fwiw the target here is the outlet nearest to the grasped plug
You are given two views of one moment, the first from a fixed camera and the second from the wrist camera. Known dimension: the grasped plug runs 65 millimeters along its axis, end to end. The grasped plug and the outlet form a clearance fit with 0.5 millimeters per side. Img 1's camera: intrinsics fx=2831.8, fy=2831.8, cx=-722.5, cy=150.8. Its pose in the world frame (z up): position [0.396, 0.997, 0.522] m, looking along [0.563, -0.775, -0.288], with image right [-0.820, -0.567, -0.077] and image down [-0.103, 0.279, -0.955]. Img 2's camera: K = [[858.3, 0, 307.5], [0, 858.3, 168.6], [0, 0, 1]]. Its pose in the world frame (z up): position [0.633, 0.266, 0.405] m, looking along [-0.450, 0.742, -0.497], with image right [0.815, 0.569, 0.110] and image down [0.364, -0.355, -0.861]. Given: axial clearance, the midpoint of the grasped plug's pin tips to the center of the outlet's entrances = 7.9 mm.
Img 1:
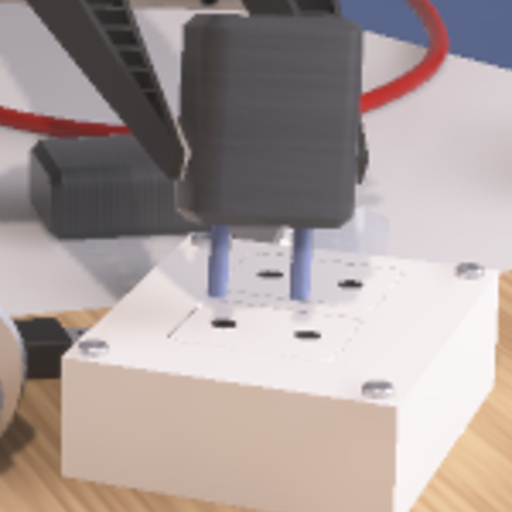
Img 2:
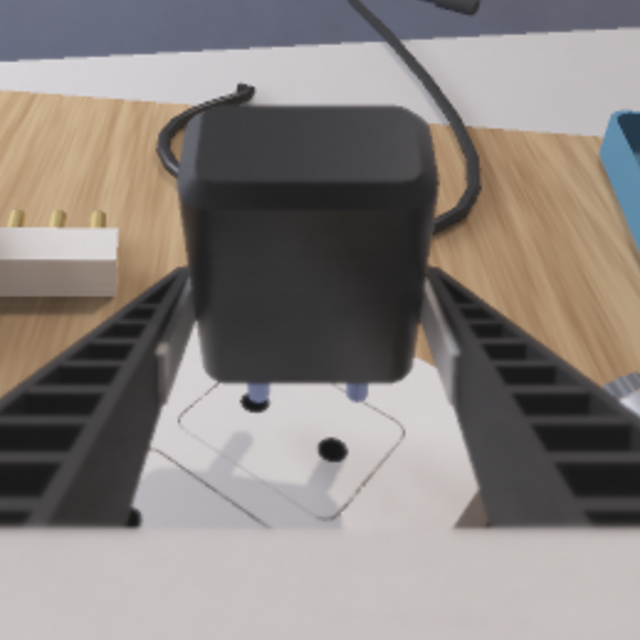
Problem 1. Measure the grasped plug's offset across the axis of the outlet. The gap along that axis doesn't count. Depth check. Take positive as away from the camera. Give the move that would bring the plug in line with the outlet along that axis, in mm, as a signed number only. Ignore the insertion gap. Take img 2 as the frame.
-1.1
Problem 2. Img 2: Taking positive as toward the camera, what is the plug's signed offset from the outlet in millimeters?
-1.1 mm
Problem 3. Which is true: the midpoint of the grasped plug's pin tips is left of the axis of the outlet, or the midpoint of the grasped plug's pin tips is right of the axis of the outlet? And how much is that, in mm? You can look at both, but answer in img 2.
Right, 2.0 mm
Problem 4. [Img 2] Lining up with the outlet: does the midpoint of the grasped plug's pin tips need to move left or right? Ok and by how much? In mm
Left, 2.0 mm
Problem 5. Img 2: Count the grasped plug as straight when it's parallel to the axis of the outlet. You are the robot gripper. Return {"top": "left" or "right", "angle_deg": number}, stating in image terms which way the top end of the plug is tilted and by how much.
{"top": "left", "angle_deg": 5}
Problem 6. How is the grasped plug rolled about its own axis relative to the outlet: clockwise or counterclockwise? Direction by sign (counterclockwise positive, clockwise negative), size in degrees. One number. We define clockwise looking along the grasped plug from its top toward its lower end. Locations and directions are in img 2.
36
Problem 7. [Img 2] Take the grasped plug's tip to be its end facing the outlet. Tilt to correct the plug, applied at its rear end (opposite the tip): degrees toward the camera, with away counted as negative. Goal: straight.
-14°
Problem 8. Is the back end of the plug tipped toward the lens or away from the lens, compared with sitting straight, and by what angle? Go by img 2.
Toward the lens, 14°
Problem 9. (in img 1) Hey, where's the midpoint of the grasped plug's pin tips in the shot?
[258, 299]
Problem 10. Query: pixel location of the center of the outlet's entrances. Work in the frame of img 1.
[265, 329]
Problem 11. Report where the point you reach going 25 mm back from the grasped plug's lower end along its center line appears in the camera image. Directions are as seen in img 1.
[263, 191]
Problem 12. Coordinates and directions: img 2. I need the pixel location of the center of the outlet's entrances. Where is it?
[292, 425]
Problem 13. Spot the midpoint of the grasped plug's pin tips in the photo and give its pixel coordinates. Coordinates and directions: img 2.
[307, 394]
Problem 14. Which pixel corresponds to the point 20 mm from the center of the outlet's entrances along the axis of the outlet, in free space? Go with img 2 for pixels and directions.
[303, 349]
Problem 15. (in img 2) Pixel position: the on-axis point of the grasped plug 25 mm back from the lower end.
[307, 314]
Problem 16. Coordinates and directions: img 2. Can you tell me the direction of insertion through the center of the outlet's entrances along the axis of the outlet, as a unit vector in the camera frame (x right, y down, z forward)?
[-0.11, 0.86, 0.50]
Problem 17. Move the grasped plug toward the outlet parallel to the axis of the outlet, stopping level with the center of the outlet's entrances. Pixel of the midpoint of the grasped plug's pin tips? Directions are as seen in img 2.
[303, 422]
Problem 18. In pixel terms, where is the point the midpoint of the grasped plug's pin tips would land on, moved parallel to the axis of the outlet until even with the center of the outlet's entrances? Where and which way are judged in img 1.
[257, 331]
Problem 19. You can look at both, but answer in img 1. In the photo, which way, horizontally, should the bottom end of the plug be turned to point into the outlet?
Right
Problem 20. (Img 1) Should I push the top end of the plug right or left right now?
Left
